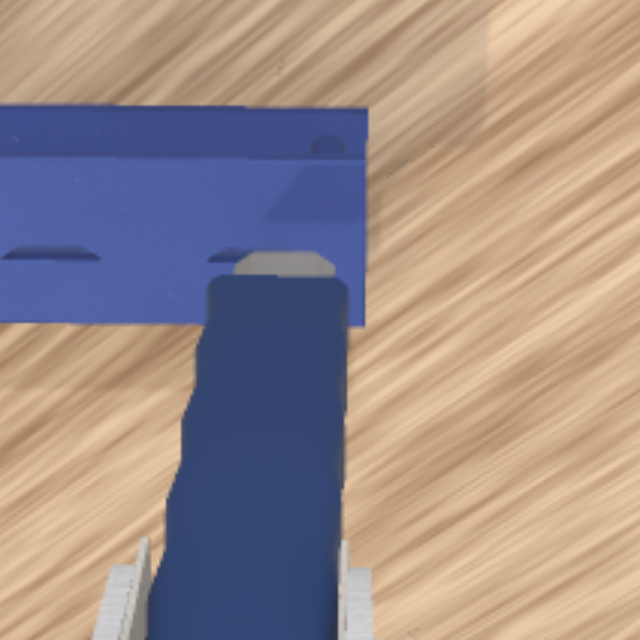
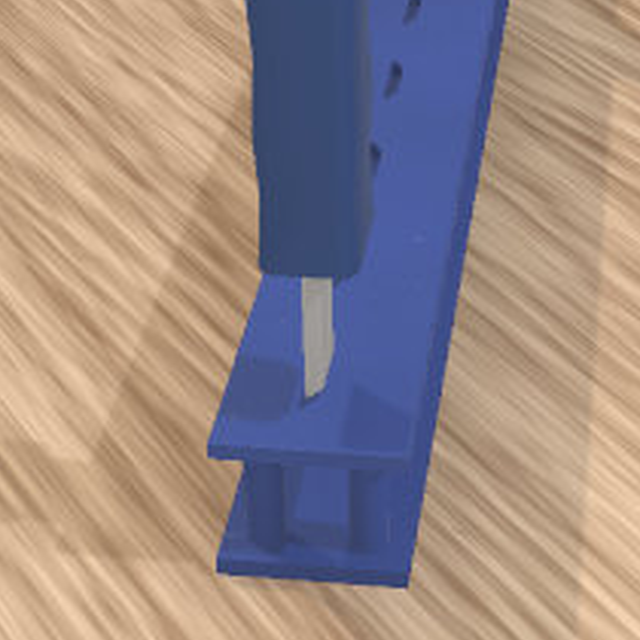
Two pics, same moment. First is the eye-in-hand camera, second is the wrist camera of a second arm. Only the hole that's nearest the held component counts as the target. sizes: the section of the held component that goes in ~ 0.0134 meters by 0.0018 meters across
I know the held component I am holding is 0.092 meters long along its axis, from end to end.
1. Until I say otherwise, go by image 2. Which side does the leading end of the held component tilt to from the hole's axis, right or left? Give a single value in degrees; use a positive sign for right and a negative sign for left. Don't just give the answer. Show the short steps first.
Leading end at (321, 368)
30 mm back along its center line: (314, 144)
If it were straight, that would be at (314, 144)
The difference has a component of 0.0 px right
At about 8.98 px/mm, that's 0.0 / 8.98 = 0.0 mm
Its rear end leans asin(0.0 / 30) = 0° that way
So: 0

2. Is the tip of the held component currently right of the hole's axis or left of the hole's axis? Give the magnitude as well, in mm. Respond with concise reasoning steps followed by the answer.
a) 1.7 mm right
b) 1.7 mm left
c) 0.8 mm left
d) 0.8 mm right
Leading end at (321, 368), hole at (314, 377)
Gap along the axis ≈ 4.1 mm
Pushed straight in, it lands at (322, 396)
Its miss has a component of 6.6 px right
Scale that way ≈ 8.08 px/mm
Offset = 6.6 / 8.08 = 0.8 mm
So: d

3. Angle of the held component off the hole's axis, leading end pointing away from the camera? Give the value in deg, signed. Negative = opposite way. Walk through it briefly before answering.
Leading end at (321, 368)
30 mm back along its center line: (314, 144)
If it were straight, that would be at (314, 144)
The difference has a component of 0.0 px towards the camera
At about 4.21 px/mm, that's 0.0 / 4.21 = 0.0 mm
Its rear end leans asin(0.0 / 30) = 0° that way
So: 0

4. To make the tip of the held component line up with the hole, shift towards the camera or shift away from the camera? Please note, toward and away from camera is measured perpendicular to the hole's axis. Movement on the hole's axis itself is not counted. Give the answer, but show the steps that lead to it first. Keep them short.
Image 2: leading end at (321, 368), hole at (314, 377)
Image 1: leading end at (284, 258), hole at (256, 255)
Let g be the gap along the axis, d the offset away from image 2's camera, and s the offset to the right in image 2
s ≈ 0.8 mm
In image 2 it looks 1.0 mm out along the axis: 0.83 g + 0.56 d = 1.0
In image 1 it looks 3.8 mm across the axis (right is positive): -0.95 d - 0.32 s = 3.8
Solving: g = 4.1 mm, d = -4.3 mm
So: away
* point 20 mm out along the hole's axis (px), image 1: (247, 321)
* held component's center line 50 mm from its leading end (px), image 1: (264, 448)
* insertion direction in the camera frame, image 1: [0.01, -0.59, 0.81]
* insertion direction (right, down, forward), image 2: [-0.01, 0.76, 0.65]
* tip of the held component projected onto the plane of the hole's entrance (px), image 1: (286, 245)

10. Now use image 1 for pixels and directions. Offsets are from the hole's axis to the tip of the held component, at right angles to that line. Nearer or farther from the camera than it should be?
nearer

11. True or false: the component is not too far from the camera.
True
